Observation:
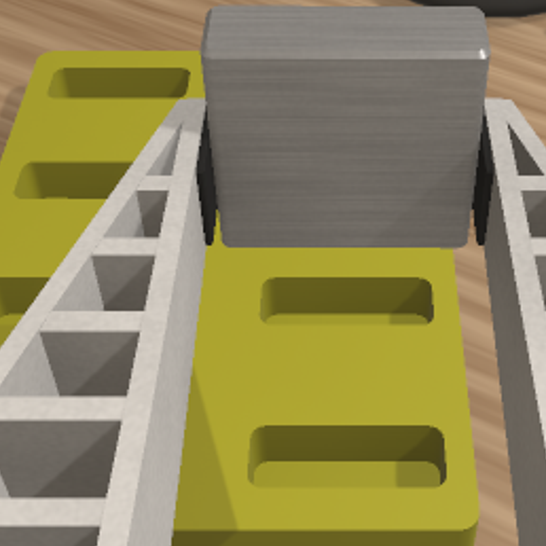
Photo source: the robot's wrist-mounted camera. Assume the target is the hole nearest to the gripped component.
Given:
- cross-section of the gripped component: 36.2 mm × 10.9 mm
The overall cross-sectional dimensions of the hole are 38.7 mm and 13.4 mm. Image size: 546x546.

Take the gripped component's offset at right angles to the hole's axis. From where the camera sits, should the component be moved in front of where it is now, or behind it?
behind
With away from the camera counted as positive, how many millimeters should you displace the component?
2.6 mm
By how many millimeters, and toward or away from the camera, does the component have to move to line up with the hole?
2.6 mm away from the camera.
